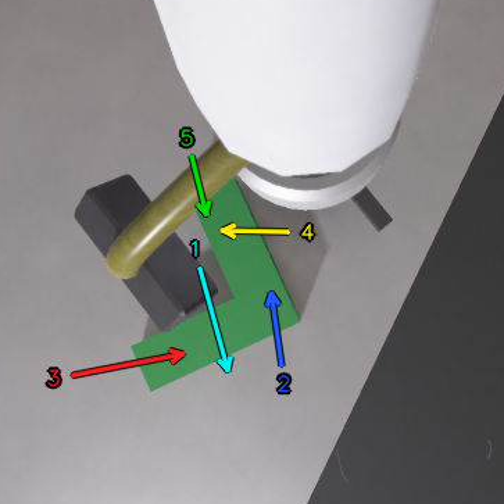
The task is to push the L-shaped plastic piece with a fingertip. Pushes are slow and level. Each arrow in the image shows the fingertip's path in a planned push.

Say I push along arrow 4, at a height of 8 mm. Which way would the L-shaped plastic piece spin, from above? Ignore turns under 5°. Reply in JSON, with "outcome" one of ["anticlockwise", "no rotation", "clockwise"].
{"outcome": "anticlockwise"}

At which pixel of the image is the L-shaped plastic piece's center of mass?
(226, 293)

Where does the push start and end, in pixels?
From (288, 231) to (222, 230)
